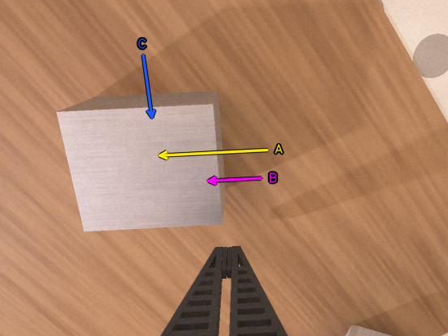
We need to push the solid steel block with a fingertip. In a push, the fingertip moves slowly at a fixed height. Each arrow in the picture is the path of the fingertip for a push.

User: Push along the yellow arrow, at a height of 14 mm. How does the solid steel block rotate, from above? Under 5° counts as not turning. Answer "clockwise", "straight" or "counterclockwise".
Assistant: straight
